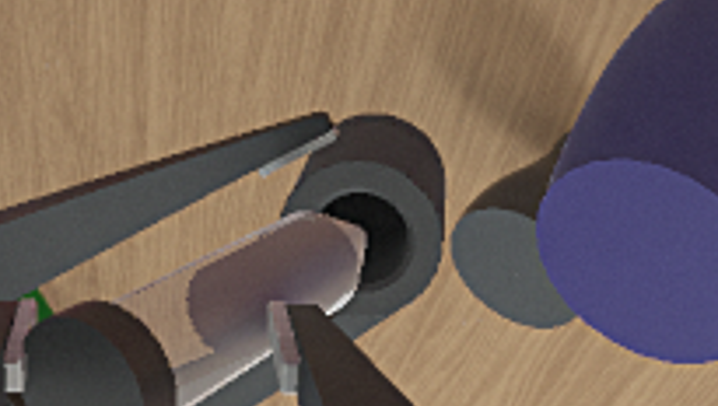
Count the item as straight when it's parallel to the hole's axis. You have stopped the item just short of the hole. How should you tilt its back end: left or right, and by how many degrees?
Right, 22°
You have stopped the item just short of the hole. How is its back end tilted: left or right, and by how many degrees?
Left, 22°
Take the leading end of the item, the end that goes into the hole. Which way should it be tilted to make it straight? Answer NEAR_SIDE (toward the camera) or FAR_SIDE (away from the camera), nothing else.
FAR_SIDE
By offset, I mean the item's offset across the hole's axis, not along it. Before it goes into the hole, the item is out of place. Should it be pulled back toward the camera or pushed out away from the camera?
Pushed out
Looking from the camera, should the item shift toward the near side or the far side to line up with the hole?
Far side
